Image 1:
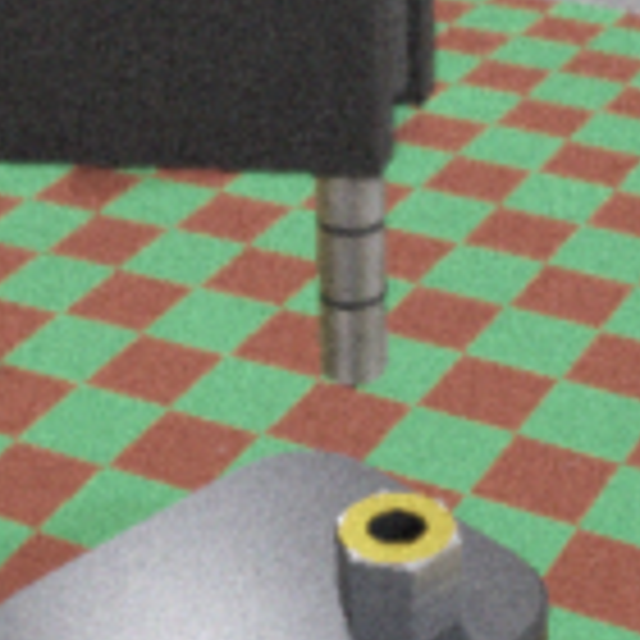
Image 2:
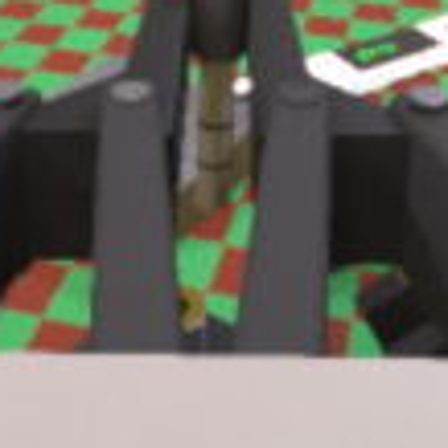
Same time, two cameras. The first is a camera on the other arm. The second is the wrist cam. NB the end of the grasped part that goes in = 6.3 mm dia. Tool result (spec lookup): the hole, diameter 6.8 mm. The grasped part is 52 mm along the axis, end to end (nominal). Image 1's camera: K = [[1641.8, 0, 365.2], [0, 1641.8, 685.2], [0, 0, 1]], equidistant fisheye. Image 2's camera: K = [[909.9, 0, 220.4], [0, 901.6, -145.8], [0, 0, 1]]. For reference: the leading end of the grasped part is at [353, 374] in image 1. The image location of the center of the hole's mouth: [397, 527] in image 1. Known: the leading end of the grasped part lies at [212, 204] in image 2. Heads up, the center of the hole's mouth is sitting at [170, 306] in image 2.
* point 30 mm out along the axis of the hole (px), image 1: [391, 279]
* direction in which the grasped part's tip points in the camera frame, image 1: [0.01, 0.71, 0.71]
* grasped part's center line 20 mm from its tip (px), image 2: [216, 102]
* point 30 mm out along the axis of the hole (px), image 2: [169, 166]
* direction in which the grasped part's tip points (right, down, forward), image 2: [-0.03, 0.97, 0.25]
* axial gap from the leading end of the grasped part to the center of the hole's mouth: 23.8 mm
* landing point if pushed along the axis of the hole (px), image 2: [211, 314]
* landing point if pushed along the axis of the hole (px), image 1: [361, 570]

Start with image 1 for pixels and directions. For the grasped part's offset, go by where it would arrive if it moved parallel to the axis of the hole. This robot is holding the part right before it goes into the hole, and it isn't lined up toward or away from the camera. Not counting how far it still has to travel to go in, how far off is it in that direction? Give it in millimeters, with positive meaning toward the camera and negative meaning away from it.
+6.9 mm

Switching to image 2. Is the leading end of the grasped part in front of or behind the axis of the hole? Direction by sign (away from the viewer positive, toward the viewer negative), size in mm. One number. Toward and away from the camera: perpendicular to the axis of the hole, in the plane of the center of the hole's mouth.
-2.2

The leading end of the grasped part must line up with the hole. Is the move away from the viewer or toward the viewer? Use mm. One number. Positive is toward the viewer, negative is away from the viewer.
-2.2

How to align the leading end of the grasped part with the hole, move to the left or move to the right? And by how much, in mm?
left, 7.6 mm

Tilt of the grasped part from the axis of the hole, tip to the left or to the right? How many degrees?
left, 1.2°
